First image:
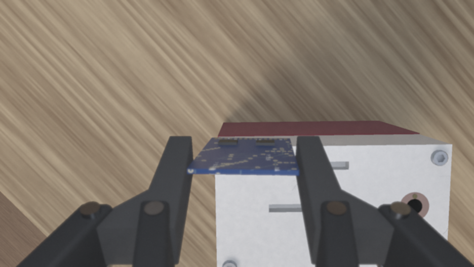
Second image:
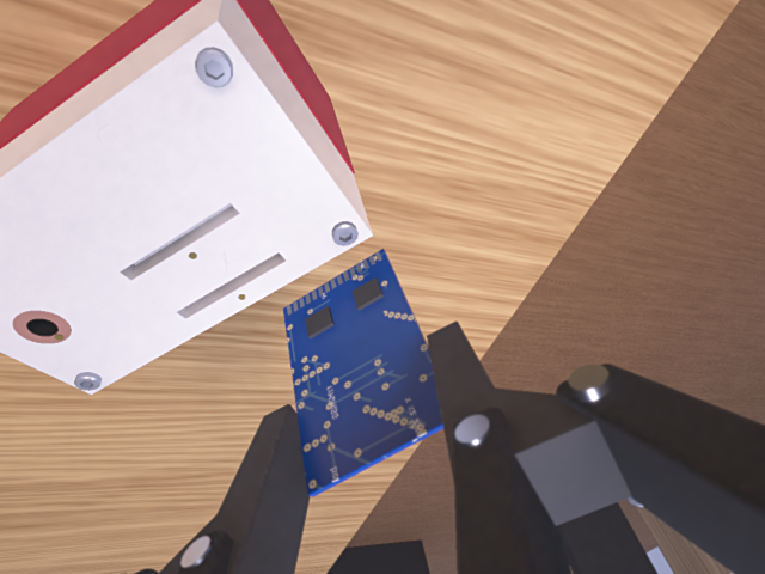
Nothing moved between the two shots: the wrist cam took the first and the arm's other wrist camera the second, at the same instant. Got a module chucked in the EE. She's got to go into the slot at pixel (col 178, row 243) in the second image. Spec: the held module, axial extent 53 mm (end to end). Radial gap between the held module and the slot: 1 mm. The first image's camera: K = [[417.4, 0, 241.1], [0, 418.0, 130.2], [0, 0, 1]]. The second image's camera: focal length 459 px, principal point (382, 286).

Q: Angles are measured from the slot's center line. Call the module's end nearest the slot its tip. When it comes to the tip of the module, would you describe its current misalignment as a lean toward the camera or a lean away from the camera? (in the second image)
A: Away
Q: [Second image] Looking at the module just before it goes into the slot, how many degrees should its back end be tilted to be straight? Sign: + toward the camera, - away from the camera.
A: -4°
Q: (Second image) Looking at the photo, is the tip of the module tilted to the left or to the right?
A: To the left.
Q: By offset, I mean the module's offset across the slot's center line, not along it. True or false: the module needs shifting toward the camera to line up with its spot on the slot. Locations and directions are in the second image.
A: True
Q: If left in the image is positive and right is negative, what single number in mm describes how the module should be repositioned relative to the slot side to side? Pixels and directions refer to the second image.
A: +38 mm
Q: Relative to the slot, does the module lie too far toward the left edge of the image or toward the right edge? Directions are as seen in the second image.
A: It lies too far toward the right edge.
